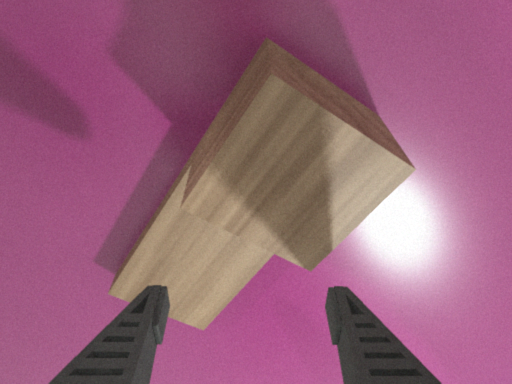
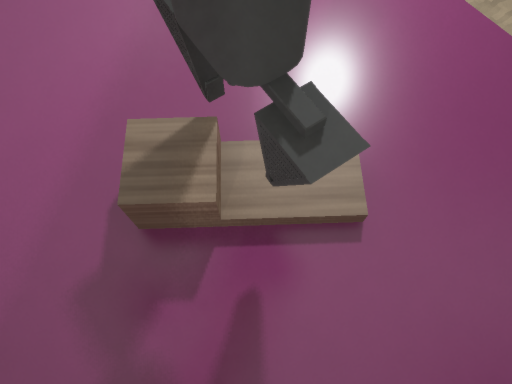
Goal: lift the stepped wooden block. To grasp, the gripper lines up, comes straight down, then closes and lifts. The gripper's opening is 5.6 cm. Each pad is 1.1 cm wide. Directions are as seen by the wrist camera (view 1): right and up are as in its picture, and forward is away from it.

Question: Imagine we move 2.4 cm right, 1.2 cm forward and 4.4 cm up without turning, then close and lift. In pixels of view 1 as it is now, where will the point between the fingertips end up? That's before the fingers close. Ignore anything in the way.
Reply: [309, 174]

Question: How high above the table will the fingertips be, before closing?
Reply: 1.4 cm

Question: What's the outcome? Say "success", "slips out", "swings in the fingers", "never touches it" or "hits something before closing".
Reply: hits something before closing
